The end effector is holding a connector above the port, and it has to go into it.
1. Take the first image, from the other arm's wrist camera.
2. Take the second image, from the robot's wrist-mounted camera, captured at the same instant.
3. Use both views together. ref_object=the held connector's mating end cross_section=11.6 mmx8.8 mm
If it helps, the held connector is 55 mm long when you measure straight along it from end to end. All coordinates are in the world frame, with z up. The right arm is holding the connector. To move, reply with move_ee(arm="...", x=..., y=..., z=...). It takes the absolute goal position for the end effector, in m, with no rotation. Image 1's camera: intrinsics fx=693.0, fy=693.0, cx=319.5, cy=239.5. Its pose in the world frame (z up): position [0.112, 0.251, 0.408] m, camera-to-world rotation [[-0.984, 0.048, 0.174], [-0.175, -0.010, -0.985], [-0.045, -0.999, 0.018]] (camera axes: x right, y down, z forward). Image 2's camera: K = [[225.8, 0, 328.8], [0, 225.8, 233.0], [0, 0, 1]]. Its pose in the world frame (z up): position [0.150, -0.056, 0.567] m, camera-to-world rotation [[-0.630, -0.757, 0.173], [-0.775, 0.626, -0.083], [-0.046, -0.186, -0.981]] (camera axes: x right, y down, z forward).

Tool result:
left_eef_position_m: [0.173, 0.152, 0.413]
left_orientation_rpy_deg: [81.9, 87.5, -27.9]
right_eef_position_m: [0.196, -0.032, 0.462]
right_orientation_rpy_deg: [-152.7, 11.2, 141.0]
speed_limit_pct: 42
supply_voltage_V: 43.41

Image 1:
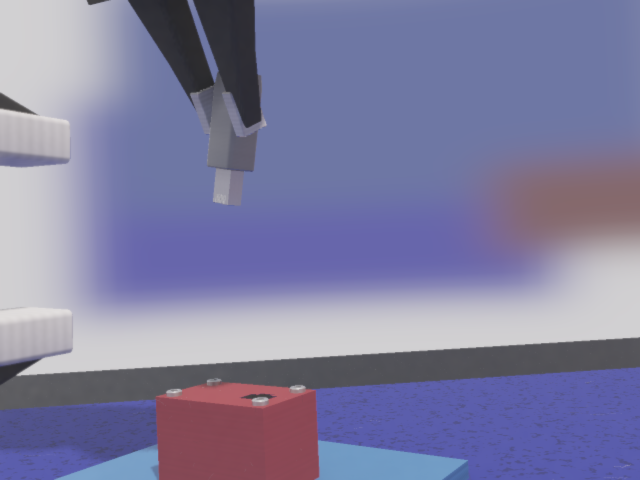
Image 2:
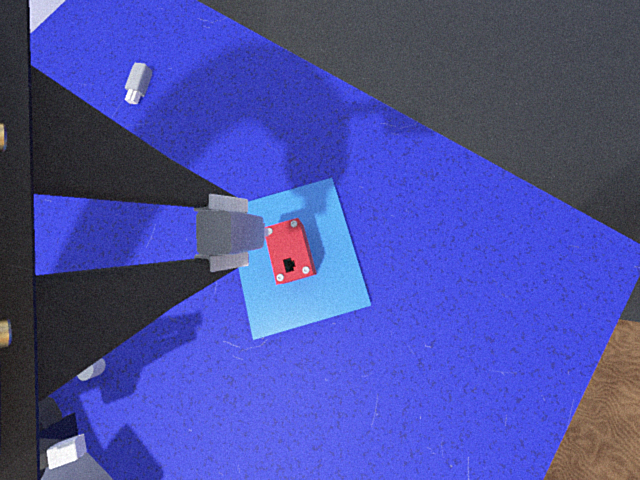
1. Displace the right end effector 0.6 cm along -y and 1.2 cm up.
move_ee(arm="right", x=0.196, y=-0.038, z=0.474)
